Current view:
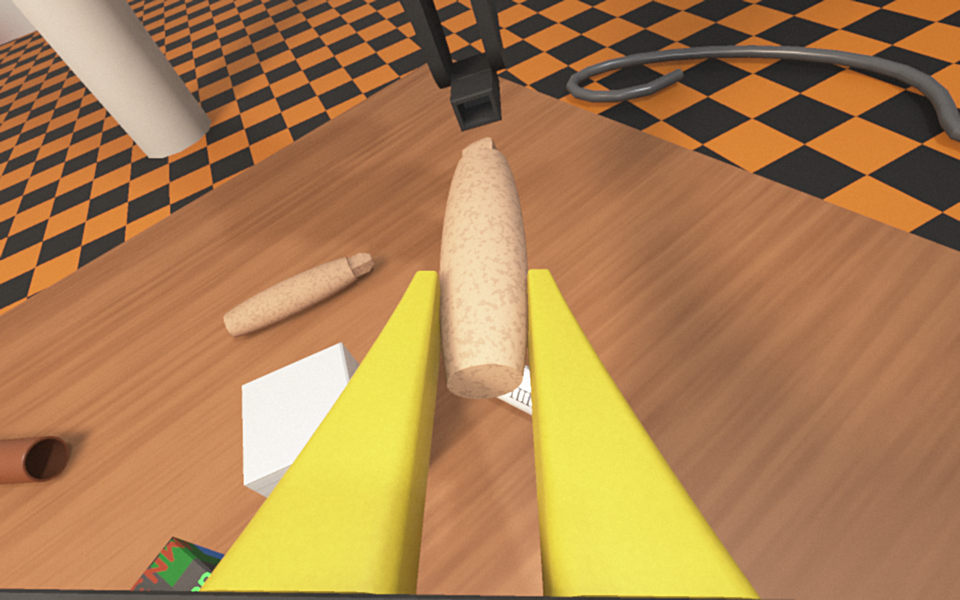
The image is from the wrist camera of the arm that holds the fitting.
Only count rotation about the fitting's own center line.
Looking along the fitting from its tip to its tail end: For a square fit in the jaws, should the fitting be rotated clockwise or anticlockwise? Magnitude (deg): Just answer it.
Anticlockwise, 23°
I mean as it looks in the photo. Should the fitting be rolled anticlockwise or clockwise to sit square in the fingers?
Clockwise
